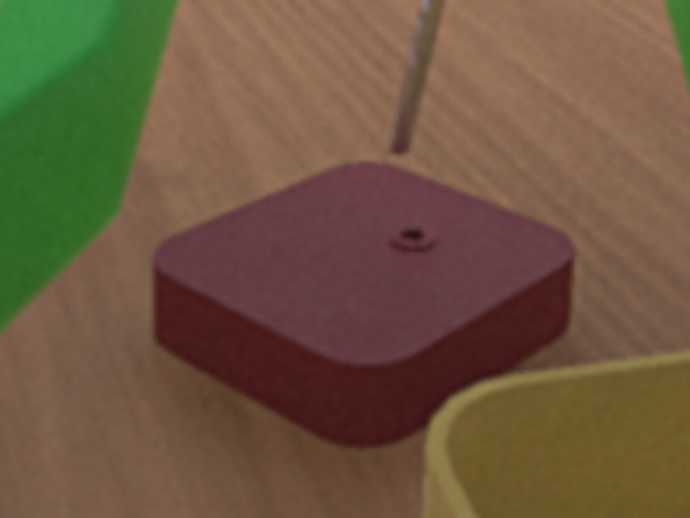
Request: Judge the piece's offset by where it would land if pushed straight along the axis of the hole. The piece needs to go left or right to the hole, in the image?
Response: Right
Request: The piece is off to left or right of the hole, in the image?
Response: Left
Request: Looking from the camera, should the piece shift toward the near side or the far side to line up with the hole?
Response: Near side
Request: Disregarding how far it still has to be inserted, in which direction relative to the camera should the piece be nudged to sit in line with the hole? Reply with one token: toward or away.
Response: toward
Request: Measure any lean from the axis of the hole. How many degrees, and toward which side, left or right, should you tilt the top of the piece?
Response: 10 degrees, left
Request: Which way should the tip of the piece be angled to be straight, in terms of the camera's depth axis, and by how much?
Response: Toward the camera, 5°
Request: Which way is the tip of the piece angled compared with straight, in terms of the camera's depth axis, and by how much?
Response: Away from the camera, 5°
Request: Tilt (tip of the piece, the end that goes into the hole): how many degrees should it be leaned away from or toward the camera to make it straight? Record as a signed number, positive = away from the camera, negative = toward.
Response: -5°
